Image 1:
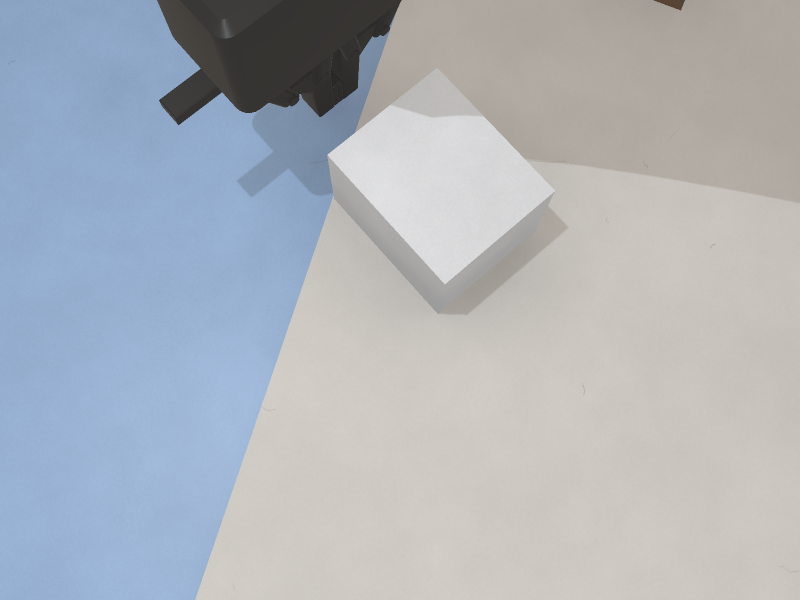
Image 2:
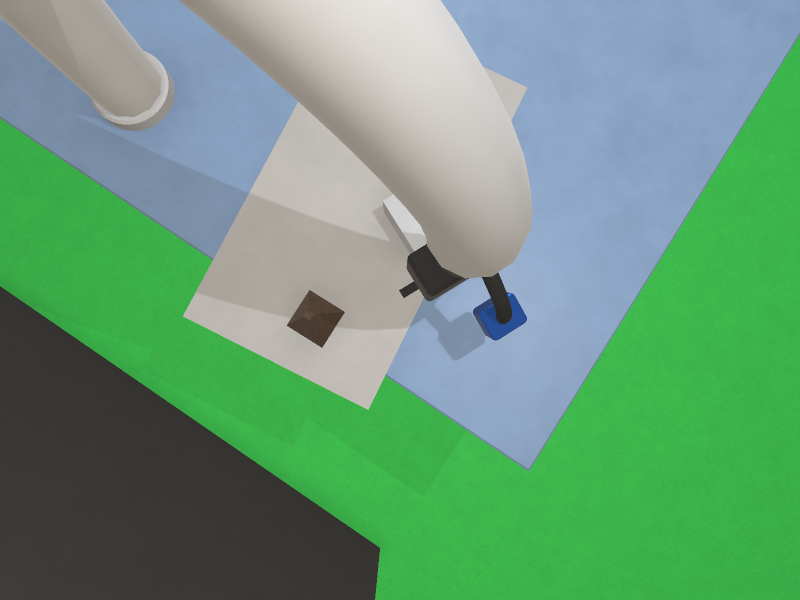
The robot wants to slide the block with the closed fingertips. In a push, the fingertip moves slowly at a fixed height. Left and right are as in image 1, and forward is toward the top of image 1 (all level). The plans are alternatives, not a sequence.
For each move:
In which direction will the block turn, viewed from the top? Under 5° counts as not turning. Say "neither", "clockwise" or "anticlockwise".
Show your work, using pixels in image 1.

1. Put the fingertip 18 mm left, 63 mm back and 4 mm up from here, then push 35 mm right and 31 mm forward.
Center of mass: (437, 195)
Path: (281, 234) to (371, 161)
Looking along the push, its line passes 30 mm left of the center of mass.
Pushing on the left turns it clockwise.
Answer: clockwise

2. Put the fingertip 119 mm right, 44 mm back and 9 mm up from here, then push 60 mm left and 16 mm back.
Center of mass: (437, 195)
Path: (629, 187) to (479, 224)
Looking along the push, its line passes 14 mm left of the center of mass.
Pushing on the left turns it clockwise.
Answer: clockwise
